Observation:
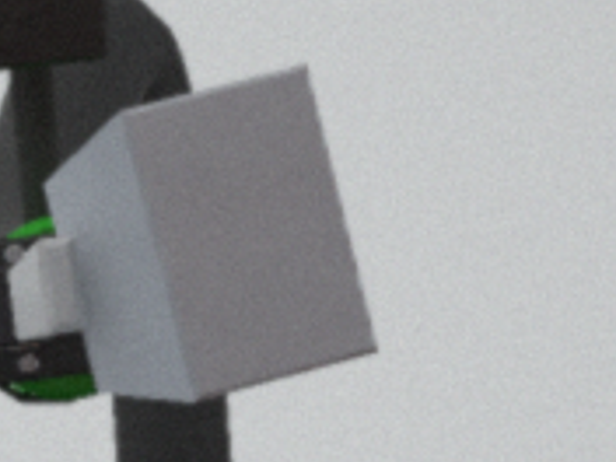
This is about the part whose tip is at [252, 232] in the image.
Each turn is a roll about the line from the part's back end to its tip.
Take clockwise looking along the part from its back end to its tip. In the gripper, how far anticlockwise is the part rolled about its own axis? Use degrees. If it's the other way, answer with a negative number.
-7
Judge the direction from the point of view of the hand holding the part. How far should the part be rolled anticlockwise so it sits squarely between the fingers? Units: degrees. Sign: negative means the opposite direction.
7
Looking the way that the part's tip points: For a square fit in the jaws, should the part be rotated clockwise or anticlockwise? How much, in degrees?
Anticlockwise, 7°
